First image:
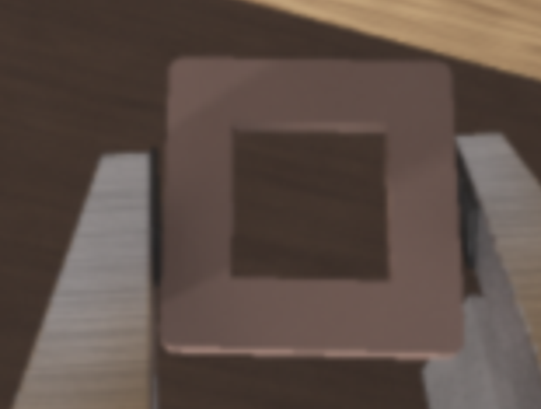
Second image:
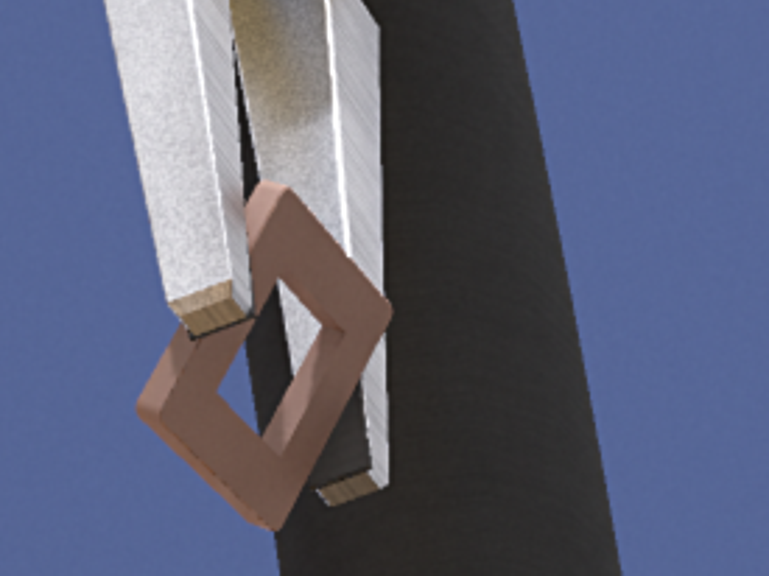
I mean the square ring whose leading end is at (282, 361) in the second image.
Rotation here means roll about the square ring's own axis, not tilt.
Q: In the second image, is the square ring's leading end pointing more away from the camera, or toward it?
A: Toward

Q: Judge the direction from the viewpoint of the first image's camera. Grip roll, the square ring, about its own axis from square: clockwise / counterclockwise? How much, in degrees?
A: 5 degrees clockwise

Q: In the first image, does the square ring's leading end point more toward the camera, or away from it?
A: Away

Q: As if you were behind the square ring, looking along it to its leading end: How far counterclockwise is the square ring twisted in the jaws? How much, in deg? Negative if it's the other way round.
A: -5

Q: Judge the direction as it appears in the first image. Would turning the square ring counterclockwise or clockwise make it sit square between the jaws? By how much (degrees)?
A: 5 degrees counterclockwise

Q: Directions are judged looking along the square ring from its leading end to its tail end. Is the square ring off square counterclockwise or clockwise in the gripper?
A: Counterclockwise
